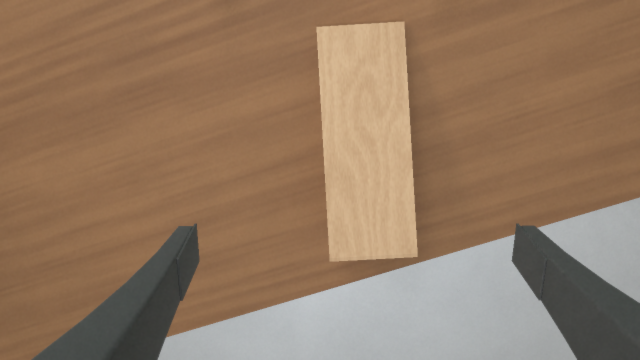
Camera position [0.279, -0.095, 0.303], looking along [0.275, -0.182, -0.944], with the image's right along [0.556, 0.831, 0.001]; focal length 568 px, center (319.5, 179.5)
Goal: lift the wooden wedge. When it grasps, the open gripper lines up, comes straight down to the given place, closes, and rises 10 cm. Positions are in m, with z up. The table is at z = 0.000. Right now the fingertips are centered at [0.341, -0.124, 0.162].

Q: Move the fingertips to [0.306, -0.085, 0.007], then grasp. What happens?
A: The fingers miss it, and close on air.
